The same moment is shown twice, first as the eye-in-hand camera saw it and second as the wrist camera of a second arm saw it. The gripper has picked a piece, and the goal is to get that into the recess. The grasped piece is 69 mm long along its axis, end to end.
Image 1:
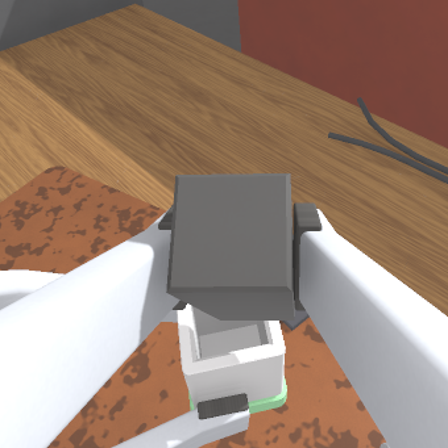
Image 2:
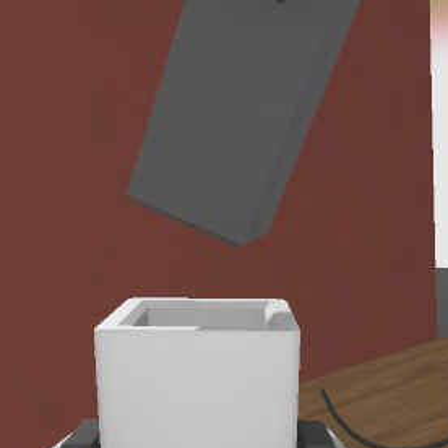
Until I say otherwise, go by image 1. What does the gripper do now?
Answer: Tilt the piece's tail end 5° to the right and 21° away from the viewer, pivoting on its tip. Twist it 13° anticlockwise, as seen from its tail end. Shift the piece 10.5 mm to the left and 1.9 mm toward the viewer. Then slide it straight in.
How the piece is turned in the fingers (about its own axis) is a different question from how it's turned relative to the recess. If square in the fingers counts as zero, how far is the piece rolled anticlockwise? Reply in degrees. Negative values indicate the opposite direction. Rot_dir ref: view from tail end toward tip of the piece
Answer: 1
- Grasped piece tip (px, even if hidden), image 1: (258, 283)
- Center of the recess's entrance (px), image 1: (227, 316)
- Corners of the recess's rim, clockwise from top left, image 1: (188, 291), (255, 279), (268, 342), (196, 357)
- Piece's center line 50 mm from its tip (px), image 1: (241, 250)
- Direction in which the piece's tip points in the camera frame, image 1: [0.04, 0.38, 0.92]
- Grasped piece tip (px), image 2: (201, 219)
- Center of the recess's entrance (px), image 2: (202, 312)
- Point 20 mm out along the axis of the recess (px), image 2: (201, 195)
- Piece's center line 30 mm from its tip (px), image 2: (260, 52)
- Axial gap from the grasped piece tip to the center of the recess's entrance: 15.7 mm
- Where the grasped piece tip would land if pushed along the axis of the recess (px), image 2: (201, 302)
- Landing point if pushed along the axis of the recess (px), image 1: (258, 307)
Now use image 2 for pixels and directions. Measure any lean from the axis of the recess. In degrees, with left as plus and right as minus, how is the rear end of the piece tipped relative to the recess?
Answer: -20°
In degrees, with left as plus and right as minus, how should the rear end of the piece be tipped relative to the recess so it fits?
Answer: +20°
